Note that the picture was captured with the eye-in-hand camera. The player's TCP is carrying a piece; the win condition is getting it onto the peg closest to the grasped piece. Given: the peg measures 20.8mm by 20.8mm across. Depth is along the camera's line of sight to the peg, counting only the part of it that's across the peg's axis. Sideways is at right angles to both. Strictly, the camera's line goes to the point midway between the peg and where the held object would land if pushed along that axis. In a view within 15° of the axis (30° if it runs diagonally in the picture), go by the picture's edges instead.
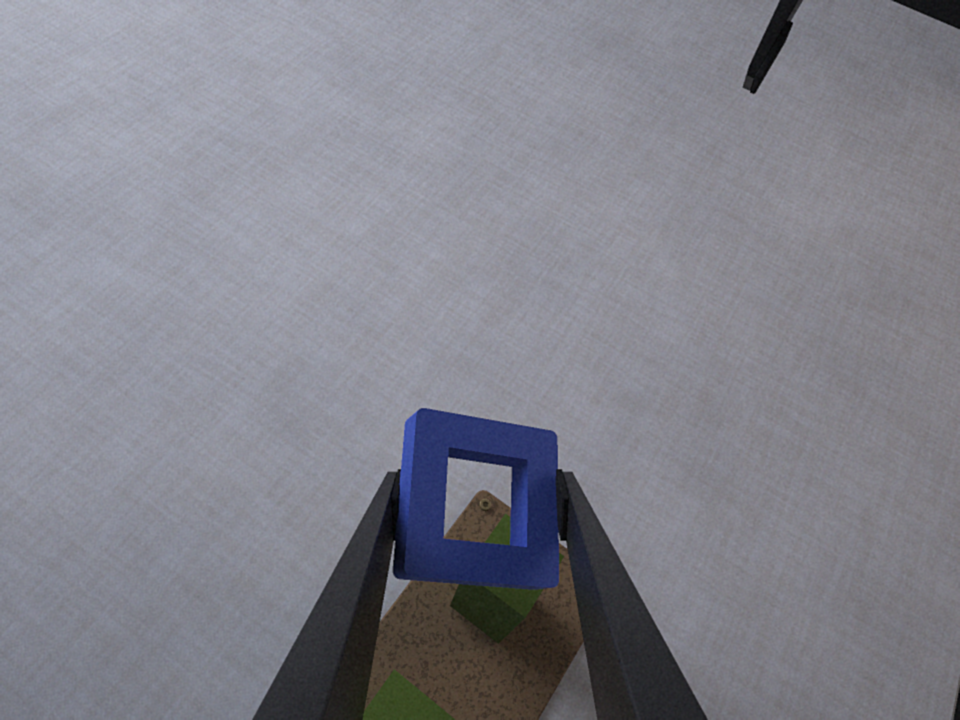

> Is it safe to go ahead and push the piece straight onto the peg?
No. Tilt the piece's back end 19° left, pivoting on its lower end. Turn it 35° clockwise, as seen from its back end. Move the piece 17.4 mm right and 2.1 mm to the near side. Then slide it straight on.

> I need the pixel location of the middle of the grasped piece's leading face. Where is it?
(472, 503)

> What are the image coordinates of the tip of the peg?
(515, 563)

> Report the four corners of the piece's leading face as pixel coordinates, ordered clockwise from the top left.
(405, 416), (540, 439), (540, 590), (391, 578)

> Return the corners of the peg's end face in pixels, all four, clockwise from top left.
(505, 513), (564, 556), (525, 617), (464, 571)

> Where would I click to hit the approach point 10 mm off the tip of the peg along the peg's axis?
(521, 554)

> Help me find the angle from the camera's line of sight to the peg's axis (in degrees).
16°

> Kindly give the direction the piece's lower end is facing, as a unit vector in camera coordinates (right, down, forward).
[-0.41, 0.35, 0.84]

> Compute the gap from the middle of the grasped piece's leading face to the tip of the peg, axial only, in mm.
22.9 mm

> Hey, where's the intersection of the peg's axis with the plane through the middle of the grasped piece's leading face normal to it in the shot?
(529, 542)

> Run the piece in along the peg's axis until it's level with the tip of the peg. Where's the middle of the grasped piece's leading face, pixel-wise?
(464, 528)

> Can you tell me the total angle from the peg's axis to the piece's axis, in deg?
19°
